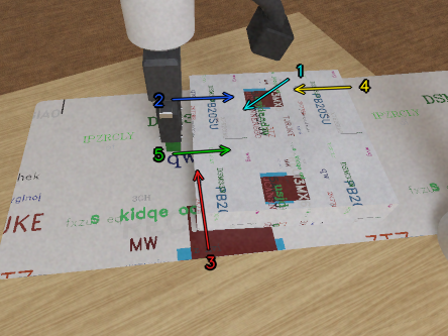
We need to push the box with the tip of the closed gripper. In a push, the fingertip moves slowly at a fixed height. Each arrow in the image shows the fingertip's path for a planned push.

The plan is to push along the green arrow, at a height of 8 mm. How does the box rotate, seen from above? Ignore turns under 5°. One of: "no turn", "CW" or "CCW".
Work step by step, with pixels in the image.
The push goes from (173, 153) to (229, 149).
In the image, it goes mostly right.
The center of mass is at (275, 140). Projected to the push's height, it's at (273, 146).
The push's line passes through the center of mass.
Pushing right, through the center of mass, slides it with almost no turn.
Answer: no turn
